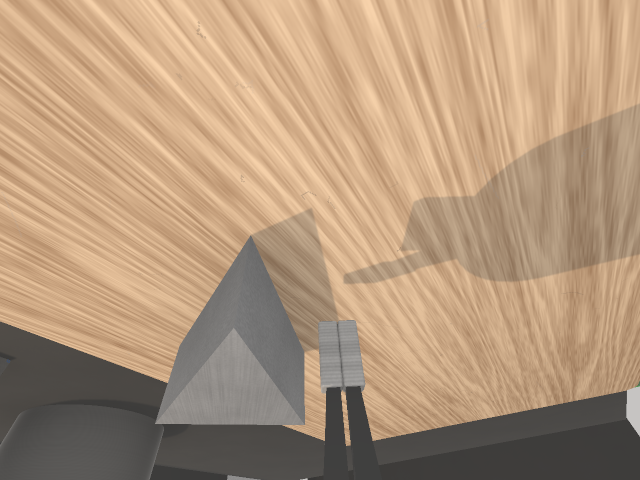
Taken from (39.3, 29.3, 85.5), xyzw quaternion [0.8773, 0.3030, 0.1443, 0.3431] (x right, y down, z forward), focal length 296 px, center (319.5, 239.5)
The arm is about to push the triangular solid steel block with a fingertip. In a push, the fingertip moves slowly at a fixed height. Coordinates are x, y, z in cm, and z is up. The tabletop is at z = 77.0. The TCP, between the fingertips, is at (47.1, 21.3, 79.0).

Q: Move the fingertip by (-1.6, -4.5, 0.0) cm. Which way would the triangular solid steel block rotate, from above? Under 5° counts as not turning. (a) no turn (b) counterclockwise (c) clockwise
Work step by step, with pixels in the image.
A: The push goes from (336, 324) to (249, 355).
In the image, it goes mostly left.
The center of mass is at (240, 357).
The push's line passes through the center of mass.
Pushing left, through the center of mass, slides it with almost no turn.
Answer: a
